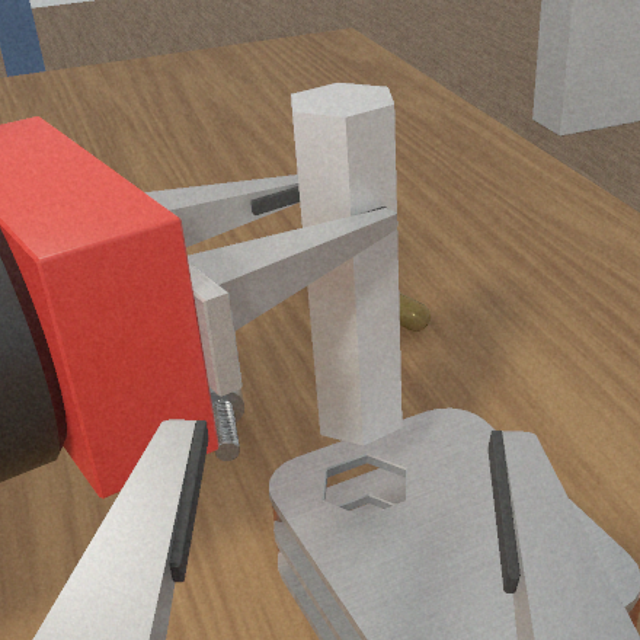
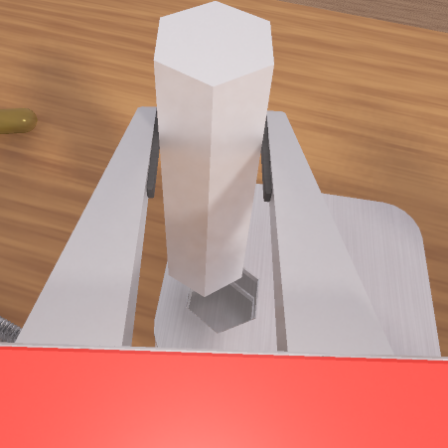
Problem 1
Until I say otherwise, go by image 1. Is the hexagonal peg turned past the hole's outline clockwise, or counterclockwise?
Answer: counterclockwise
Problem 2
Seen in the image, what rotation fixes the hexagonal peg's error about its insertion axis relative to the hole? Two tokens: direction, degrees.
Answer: clockwise 7.0
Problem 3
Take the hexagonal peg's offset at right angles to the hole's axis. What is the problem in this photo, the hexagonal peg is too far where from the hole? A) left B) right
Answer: A
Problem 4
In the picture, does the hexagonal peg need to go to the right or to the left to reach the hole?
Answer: It needs to go to the right.
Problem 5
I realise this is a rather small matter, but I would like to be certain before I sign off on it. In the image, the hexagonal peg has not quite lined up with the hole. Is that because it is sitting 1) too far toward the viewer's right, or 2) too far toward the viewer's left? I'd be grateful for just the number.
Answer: 2
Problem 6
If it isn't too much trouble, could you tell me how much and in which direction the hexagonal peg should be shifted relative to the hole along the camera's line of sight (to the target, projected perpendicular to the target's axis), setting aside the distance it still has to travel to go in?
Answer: 8.4 mm toward the camera
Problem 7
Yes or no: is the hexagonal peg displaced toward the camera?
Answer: No
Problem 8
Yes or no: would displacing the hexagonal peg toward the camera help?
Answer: Yes
